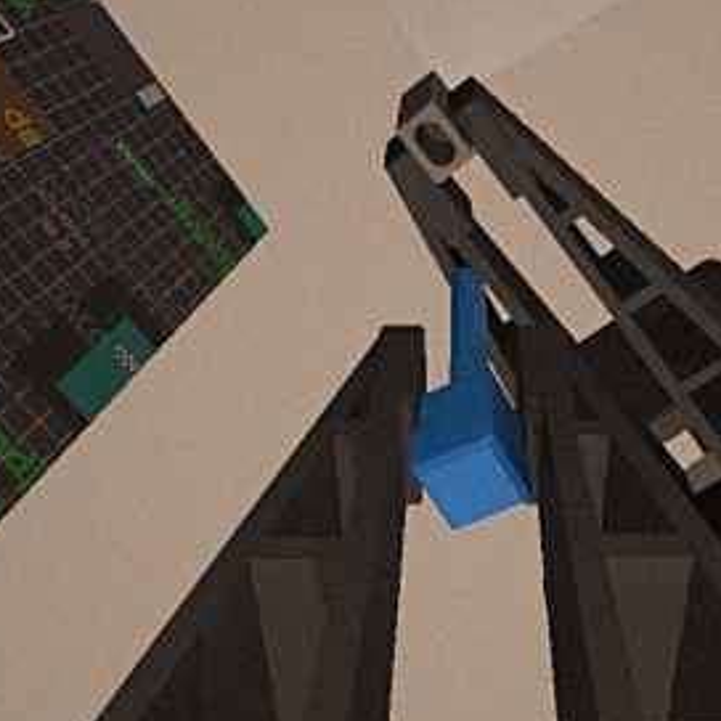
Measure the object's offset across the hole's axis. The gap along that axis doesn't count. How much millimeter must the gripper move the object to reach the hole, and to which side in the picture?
5.1 mm to the left

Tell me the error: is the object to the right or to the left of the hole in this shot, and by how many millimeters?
To the right, 5.1 millimeters

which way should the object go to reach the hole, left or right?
left

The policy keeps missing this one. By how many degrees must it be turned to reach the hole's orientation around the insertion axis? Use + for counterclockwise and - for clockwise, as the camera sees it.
10.1°

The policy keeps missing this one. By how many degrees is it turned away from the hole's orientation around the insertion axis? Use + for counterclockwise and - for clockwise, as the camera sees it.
-10.1°

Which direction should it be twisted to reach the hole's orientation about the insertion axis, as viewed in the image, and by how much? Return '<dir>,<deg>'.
counterclockwise,10.1

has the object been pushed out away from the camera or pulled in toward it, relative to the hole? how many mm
pushed out away from the camera, 20.3 mm

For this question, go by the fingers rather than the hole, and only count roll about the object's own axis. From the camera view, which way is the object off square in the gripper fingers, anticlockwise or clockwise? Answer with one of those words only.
anticlockwise
